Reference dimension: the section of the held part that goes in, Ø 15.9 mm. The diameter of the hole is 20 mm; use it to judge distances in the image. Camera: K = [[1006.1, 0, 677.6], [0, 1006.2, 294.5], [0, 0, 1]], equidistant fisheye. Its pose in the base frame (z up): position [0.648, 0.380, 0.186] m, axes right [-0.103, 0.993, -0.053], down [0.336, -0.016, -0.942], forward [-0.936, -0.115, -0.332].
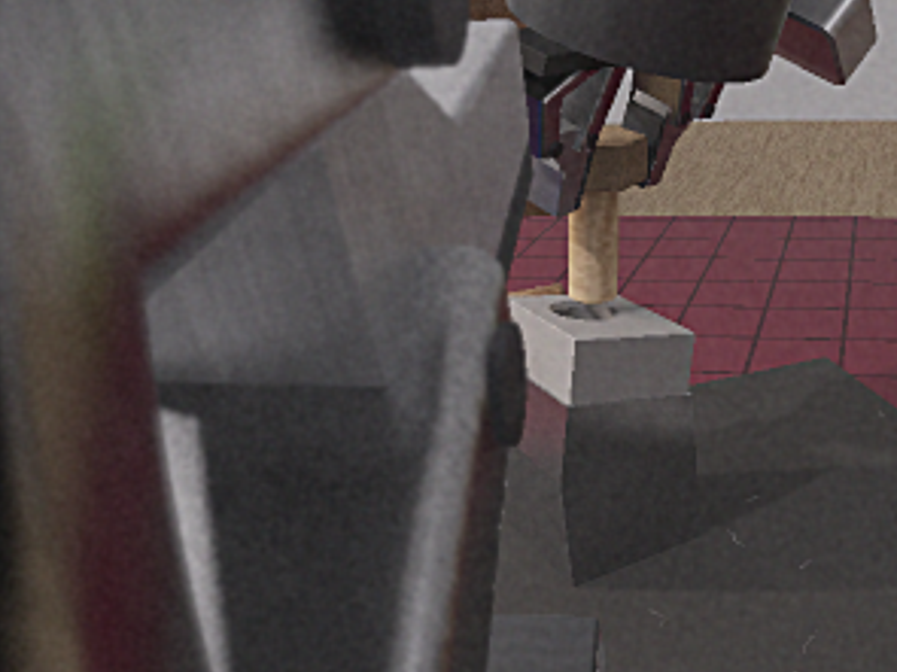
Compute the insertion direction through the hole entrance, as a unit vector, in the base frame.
[0.13, -0.16, -0.98]

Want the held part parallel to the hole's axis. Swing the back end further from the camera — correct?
Yes

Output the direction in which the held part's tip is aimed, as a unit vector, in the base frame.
[-0.02, -0.09, -1.00]

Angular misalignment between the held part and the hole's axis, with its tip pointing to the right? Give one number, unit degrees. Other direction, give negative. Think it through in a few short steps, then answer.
Tip at [593, 295]
30 mm back along its center line: [593, 206]
If it were straight, that would be at [602, 204]
The difference has a component of 8.6 px to the left
At about 3.17 px/mm, that's 8.6 / 3.17 = 2.7 mm
Its back end leans asin(2.7 / 30) = 5° that way, so its tip points to the right
Answer: +5

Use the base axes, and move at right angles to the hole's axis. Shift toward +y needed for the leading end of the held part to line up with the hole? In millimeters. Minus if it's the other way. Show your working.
Move to the right ≈ -2.2 mm, along [-0.15, 0.97, -0.18]
Move further from the camera ≈ -6.6 mm, along [-0.98, -0.17, -0.10]
y: -2.2 × 0.97 + -6.6 × -0.17 = -1.0 mm
Answer: -1.0
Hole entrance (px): [584, 310]
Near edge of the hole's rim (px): [583, 318]
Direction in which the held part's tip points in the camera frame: [-0.04, 0.93, 0.36]
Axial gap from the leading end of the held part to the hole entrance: 3.5 mm
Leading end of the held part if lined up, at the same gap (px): [585, 300]
